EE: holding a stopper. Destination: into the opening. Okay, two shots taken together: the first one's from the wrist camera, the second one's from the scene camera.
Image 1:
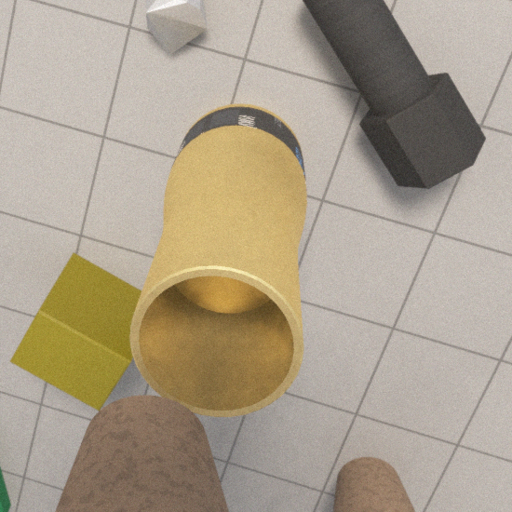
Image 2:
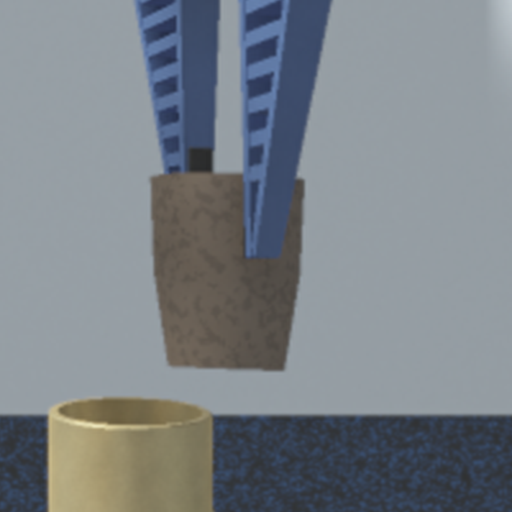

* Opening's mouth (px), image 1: [215, 345]
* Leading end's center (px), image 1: [145, 443]
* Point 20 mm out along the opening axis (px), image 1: [205, 416]
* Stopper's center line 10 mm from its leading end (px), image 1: [144, 488]
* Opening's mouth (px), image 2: [129, 411]
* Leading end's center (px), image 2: [225, 368]
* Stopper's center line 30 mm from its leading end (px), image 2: [226, 209]
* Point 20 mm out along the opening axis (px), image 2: [128, 307]
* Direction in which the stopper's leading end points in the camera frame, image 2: [-0.04, 0.99, -0.15]
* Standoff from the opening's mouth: 9.4 mm
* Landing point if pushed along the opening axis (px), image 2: [226, 418]
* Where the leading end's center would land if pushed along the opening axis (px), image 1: [154, 410]
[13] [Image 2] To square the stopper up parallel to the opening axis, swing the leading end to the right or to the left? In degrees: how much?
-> Right, 1°
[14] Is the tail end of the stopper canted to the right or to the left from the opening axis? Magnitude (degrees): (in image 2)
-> Right, 1°
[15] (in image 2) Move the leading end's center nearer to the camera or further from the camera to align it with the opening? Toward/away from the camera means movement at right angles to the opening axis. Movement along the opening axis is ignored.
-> Further
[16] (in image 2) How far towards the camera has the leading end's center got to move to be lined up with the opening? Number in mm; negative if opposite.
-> -4.8
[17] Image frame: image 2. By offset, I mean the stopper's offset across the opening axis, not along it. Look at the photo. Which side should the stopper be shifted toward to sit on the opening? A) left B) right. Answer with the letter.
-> A
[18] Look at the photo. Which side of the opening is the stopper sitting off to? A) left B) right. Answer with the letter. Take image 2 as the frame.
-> B
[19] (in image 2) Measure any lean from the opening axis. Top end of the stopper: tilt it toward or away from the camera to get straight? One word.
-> toward
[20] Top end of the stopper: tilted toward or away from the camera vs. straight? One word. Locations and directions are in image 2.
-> away
